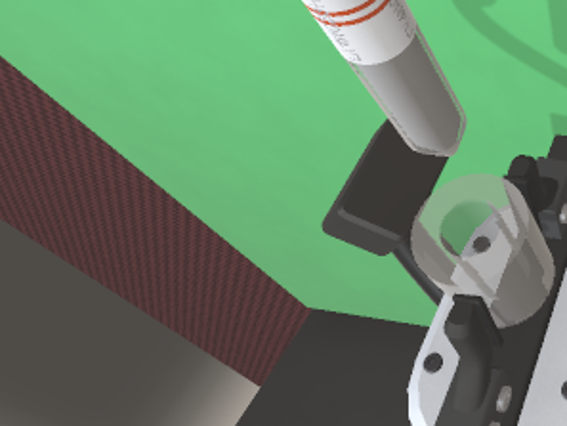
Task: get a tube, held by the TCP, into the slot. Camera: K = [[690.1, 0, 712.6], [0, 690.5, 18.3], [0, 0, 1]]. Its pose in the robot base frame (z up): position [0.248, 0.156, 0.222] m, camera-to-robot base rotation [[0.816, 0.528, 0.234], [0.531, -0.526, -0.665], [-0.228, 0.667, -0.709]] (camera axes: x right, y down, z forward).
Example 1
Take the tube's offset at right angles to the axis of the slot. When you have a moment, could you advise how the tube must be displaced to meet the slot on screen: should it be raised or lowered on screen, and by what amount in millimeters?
Lowered, 6 mm

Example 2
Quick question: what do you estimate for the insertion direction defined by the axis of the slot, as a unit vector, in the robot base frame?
[0.47, -0.87, -0.17]

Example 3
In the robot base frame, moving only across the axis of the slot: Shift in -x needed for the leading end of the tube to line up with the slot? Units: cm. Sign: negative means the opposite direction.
-0.1

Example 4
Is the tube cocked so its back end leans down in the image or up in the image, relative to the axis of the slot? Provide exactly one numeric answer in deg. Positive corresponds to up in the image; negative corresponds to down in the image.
0

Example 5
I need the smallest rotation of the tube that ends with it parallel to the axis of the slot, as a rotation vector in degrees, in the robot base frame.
[0, 0, 0]

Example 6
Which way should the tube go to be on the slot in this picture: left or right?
left

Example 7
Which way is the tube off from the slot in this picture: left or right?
right
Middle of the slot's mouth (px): (470, 227)
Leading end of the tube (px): (450, 150)
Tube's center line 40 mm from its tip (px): (377, 33)
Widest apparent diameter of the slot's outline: 65 px
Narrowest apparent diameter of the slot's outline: 54 px
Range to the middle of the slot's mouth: 16.9 cm
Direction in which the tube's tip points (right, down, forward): [-0.04, 0.59, 0.81]
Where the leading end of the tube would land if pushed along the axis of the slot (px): (481, 200)
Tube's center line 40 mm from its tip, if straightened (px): (377, 33)
